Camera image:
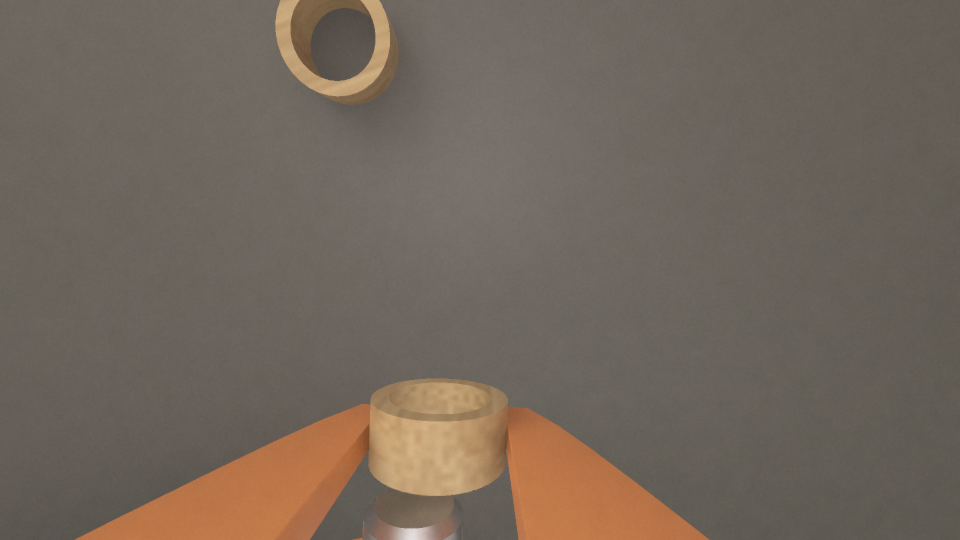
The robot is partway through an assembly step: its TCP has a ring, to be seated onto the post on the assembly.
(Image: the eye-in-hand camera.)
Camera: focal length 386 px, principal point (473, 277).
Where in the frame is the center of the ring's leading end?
(438, 458)
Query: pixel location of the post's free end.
(414, 502)
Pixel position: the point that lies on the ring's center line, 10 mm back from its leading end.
(439, 413)
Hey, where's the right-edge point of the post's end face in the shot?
(454, 502)
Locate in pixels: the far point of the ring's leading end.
(437, 431)
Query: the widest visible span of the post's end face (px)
80
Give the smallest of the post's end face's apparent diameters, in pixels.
46
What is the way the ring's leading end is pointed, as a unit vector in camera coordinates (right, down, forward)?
[-0.04, 1.00, 0.00]
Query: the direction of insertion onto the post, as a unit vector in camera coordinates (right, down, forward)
[-0.05, 1.00, 0.00]
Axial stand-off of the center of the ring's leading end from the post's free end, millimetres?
6.4 mm
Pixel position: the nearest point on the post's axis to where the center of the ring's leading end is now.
(416, 472)
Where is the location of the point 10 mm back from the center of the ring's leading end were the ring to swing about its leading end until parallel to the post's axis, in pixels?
(440, 413)
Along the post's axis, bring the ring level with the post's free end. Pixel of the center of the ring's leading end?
(436, 487)
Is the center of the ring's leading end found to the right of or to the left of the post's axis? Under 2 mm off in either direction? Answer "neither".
right
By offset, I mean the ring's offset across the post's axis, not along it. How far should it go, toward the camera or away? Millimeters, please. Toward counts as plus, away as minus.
+5.9 mm
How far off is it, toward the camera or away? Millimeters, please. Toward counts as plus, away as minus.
-5.9 mm
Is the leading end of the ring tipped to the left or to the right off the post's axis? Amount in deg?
1 degree right
